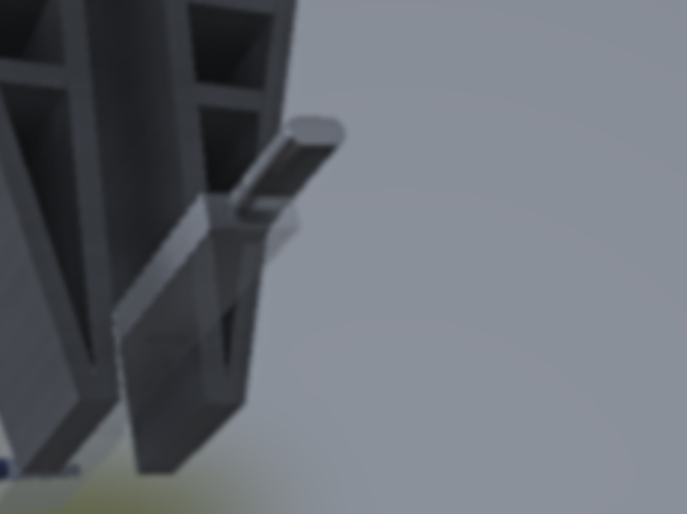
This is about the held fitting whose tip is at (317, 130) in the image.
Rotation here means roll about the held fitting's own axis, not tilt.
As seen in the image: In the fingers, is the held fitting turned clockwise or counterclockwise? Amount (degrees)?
6° counterclockwise
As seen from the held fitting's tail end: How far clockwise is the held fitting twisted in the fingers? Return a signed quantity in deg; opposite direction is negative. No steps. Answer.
6
